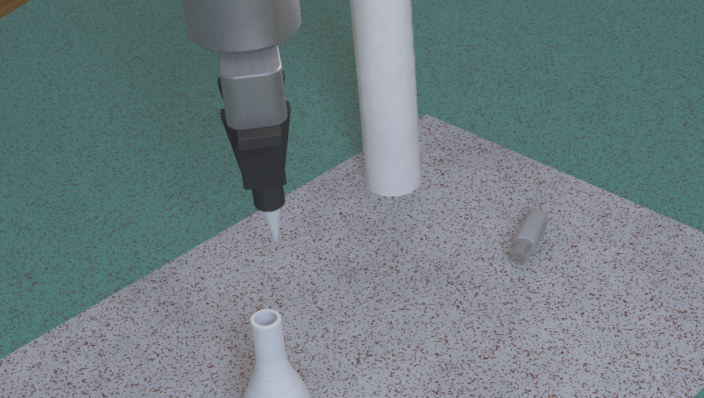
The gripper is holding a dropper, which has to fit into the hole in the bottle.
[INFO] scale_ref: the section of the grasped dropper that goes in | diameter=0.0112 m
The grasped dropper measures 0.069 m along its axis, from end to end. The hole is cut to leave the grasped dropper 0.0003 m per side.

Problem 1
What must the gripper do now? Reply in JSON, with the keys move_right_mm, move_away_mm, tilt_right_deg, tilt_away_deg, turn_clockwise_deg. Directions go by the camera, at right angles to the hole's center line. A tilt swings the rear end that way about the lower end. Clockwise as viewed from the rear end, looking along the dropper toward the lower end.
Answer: {"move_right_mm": -10.5, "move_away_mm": -27.0, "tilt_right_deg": 2, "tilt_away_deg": 4, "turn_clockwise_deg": 0}
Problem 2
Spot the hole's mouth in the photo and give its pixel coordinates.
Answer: (265, 318)
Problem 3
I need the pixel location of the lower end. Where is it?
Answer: (276, 239)
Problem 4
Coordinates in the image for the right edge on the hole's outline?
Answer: (277, 316)
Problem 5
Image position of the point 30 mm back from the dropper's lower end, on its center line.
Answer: (268, 193)
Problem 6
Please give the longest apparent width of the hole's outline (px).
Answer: 23 px
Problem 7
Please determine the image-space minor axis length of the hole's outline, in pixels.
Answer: 14 px
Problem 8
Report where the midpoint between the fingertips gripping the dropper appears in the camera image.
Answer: (263, 171)
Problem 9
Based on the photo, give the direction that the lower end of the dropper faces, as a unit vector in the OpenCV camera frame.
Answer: [0.09, 0.79, 0.61]
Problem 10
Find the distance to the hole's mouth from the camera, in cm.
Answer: 65.9 cm
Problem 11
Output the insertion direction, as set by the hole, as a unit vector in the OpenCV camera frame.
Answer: [0.07, 0.83, 0.55]
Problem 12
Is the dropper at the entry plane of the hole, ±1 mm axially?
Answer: no
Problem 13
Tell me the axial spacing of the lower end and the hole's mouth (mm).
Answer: 29 mm
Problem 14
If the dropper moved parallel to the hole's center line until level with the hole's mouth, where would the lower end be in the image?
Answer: (281, 283)
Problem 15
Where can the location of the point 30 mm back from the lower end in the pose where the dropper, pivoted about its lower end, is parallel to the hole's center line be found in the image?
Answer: (269, 190)
